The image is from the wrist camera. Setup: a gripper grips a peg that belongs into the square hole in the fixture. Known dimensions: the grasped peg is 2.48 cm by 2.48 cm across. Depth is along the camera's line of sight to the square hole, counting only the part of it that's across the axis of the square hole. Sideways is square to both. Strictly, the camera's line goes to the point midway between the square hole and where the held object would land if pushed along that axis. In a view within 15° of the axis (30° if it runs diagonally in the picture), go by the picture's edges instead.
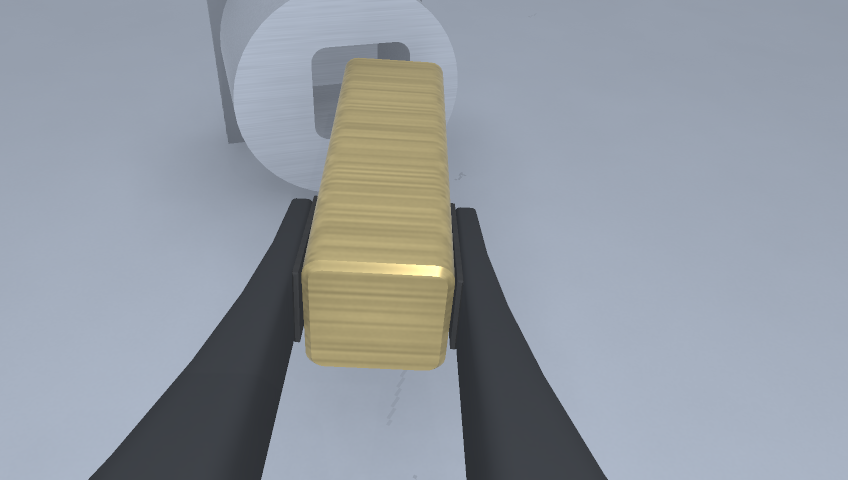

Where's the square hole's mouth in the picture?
[362, 91]

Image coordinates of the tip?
[392, 103]

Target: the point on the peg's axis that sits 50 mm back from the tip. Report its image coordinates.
[384, 214]

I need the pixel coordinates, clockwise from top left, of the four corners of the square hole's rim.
[310, 48], [410, 40], [407, 129], [315, 140]

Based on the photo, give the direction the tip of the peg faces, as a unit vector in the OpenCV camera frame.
[0.00, -0.61, 0.79]

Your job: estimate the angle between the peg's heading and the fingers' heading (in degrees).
8°

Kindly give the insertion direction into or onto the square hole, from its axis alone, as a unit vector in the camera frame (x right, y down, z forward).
[-0.31, -0.59, 0.74]

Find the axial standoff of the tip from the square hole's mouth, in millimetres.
7 mm

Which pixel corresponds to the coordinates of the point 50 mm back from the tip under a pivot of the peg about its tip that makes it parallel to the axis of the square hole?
[458, 210]

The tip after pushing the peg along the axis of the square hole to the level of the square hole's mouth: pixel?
[385, 90]

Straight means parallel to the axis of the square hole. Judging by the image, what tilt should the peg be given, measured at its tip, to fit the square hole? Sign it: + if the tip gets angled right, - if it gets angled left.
-16°

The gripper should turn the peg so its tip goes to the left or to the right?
So the tip goes to the left.

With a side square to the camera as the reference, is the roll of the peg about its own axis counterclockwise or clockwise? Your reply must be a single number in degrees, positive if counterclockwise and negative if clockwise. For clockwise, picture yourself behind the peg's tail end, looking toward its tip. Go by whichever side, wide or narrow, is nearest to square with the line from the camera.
+1

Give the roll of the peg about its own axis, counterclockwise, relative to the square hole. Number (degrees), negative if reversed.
-1

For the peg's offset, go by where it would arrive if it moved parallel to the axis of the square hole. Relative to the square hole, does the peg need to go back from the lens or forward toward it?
Forward toward the lens, 3 mm.

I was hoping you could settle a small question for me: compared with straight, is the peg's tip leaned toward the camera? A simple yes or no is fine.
No

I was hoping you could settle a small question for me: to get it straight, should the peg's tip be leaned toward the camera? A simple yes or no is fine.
Yes
